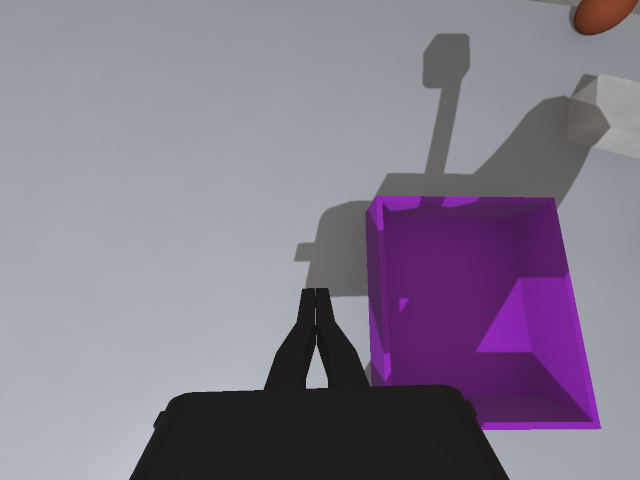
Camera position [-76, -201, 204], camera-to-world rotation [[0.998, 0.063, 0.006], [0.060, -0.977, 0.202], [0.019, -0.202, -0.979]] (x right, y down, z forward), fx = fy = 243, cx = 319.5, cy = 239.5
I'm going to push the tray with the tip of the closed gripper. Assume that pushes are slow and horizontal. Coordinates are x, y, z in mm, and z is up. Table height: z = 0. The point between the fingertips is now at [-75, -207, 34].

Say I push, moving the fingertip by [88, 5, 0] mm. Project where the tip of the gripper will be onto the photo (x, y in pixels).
[443, 299]

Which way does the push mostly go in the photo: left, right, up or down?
right

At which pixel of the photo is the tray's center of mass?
[456, 300]

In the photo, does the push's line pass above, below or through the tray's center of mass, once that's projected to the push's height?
Through it

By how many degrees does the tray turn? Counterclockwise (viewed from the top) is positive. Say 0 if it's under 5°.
0

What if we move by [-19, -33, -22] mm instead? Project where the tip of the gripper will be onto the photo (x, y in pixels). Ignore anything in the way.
[286, 343]

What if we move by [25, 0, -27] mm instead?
[347, 300]

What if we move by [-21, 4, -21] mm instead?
[288, 291]

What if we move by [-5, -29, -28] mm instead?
[306, 336]

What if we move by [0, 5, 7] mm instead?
[315, 292]
